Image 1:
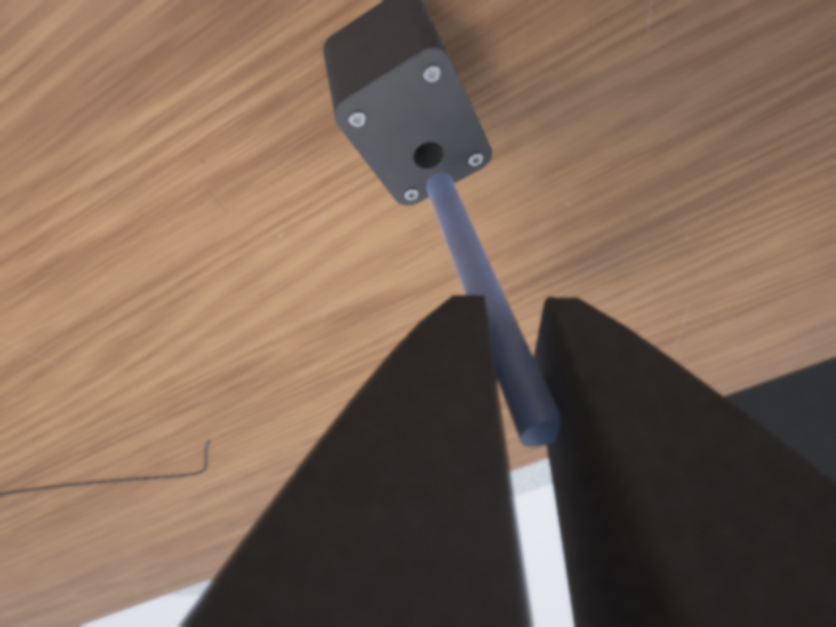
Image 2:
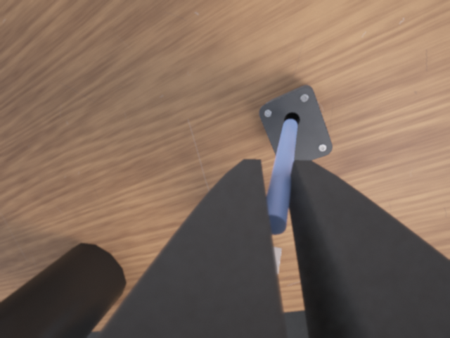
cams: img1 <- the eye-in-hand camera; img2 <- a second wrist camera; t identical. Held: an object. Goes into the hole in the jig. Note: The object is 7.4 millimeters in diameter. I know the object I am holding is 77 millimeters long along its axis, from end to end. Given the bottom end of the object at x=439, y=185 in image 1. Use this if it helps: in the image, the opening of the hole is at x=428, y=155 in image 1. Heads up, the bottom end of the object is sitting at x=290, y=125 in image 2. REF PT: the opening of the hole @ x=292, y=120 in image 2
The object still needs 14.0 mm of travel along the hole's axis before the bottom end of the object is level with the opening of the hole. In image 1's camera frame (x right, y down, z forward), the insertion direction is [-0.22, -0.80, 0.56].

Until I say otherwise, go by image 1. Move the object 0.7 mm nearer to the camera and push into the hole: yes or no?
No. That move goes the wrong way. Swing the object's rear end 10 degrees further from the camera, pivoting on its tip. Shift the object 0.7 mm further from the camera. Then push it straight in.
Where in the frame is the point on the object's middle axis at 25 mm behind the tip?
x=461, y=239
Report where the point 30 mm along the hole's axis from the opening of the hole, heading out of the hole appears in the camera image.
x=454, y=228
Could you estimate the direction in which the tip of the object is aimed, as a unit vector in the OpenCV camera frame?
[-0.19, -0.69, 0.70]
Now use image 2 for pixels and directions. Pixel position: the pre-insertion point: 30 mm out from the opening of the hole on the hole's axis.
x=288, y=130
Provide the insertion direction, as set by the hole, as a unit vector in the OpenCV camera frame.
[0.28, -0.34, 0.90]
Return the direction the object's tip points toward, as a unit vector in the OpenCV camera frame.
[0.25, -0.50, 0.83]
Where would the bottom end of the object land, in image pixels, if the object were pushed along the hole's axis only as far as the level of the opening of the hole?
x=291, y=121
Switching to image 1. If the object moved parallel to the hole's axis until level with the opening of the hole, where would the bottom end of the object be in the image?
x=428, y=153
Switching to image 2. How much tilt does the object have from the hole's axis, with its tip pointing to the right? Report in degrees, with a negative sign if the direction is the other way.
-1
